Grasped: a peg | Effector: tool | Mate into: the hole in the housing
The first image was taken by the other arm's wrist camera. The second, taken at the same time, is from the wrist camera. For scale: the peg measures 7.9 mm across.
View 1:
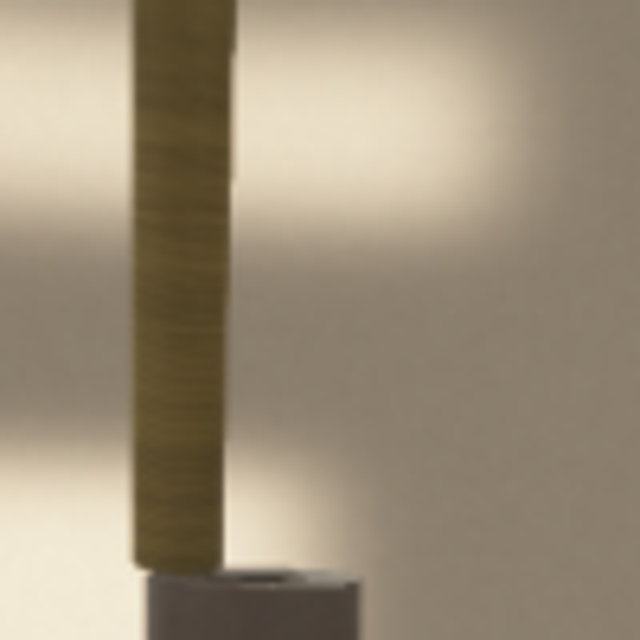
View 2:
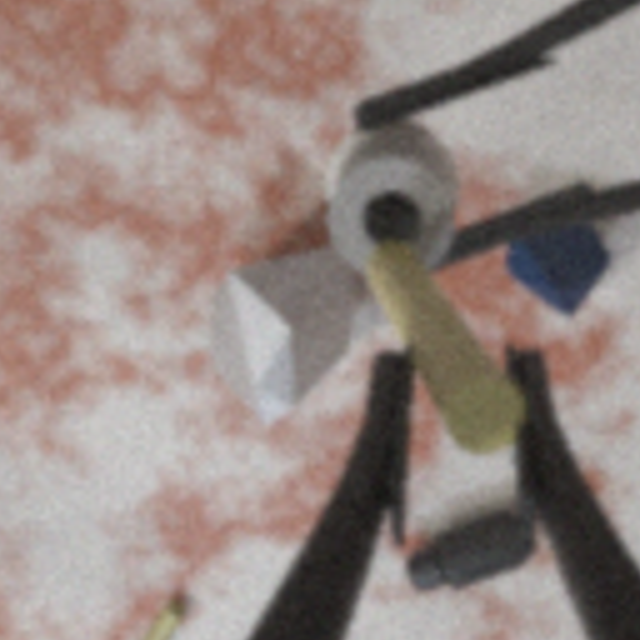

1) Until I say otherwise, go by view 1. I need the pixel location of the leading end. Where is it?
(176, 562)
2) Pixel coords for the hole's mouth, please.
(252, 576)
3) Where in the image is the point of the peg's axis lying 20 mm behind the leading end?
(179, 324)
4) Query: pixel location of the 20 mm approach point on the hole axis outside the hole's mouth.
(254, 335)
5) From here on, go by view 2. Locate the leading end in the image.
(392, 267)
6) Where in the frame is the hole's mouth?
(392, 220)
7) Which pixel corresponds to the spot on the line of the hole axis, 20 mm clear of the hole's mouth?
(391, 260)
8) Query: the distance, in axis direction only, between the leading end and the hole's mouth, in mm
0.8
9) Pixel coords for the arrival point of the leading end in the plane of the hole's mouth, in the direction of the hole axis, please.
(392, 265)
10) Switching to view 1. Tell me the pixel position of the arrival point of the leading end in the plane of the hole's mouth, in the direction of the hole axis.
(177, 572)
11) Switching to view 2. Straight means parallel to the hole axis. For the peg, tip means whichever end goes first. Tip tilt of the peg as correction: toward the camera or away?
As correction, the tip should be tilted 5° toward the camera.
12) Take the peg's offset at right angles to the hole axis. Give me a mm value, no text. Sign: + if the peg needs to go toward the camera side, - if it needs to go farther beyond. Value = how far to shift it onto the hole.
7.1
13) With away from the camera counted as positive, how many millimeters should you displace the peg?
-7.1 mm
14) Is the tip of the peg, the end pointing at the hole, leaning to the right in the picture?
No
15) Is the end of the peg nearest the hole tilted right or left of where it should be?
left
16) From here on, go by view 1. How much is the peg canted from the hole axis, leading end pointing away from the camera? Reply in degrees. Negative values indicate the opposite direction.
10
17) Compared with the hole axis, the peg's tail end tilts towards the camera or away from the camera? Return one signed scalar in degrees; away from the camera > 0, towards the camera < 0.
-10
